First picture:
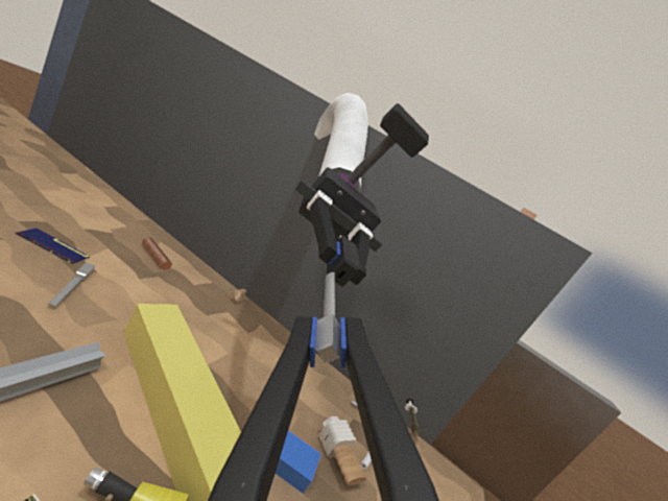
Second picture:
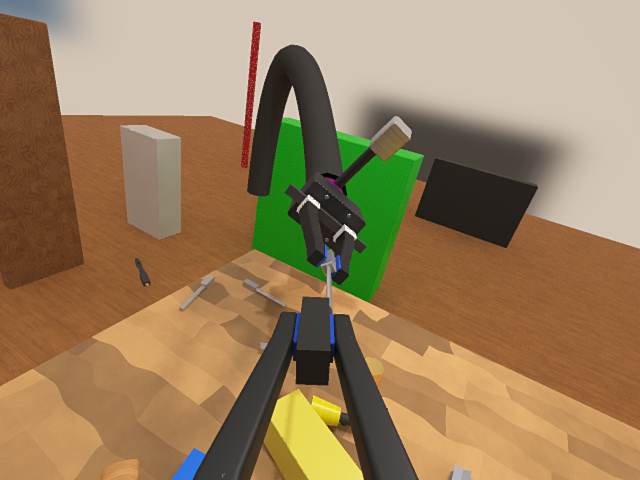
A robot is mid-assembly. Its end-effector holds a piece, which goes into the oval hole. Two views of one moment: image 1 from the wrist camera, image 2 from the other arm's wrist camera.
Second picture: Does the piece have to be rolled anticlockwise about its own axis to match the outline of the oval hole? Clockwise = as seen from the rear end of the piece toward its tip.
yes
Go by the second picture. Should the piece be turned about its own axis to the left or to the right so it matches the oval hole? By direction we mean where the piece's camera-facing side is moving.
right
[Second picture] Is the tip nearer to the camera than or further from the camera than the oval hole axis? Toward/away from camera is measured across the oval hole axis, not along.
further
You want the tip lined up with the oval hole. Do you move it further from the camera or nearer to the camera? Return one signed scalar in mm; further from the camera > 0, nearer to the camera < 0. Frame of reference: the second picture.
-2.7
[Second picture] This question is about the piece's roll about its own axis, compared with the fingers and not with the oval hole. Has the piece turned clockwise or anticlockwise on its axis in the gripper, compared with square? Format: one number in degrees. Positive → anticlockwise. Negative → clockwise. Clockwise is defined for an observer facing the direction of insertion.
29
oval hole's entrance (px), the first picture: [341, 275]
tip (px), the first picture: [330, 275]
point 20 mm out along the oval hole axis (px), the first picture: [341, 288]
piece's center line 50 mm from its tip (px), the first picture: [329, 315]
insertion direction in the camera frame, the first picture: [0.00, -0.39, 0.92]
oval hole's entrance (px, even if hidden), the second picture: [315, 312]
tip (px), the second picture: [329, 310]
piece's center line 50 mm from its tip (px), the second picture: [328, 272]
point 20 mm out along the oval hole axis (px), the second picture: [316, 295]
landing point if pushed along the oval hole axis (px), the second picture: [330, 316]
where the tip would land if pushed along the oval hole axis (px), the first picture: [330, 270]
